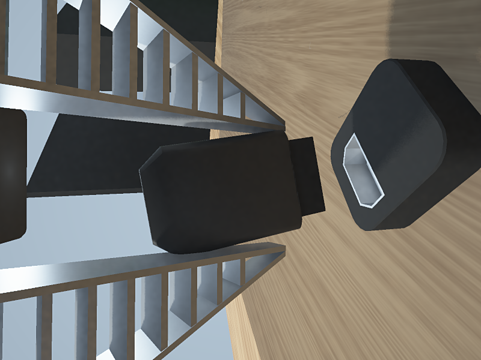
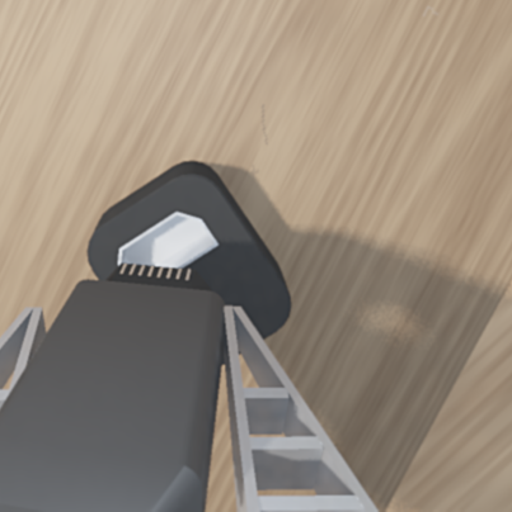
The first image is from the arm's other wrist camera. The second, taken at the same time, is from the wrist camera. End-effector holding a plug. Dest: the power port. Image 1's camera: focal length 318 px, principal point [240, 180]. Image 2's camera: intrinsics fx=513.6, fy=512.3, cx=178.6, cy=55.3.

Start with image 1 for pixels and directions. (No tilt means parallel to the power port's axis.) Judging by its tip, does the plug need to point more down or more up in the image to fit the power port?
down
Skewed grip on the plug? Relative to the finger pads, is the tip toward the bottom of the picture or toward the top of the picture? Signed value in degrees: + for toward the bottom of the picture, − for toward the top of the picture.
-11
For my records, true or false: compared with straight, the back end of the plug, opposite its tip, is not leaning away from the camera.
True
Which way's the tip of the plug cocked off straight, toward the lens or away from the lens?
Away
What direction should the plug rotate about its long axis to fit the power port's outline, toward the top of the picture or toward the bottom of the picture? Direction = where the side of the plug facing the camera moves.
Up
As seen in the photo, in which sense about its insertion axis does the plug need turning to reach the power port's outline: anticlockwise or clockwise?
anticlockwise
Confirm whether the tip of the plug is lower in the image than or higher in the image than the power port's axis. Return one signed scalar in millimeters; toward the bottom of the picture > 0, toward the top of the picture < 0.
-0.2
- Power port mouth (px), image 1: [359, 173]
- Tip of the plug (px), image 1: [310, 174]
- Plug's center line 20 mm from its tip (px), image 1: [250, 186]
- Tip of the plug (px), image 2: [158, 287]
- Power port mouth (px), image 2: [162, 251]
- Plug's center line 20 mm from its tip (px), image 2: [133, 359]
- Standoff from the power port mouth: 16.6 mm
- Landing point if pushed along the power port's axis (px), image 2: [163, 251]
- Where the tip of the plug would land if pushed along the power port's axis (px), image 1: [359, 172]
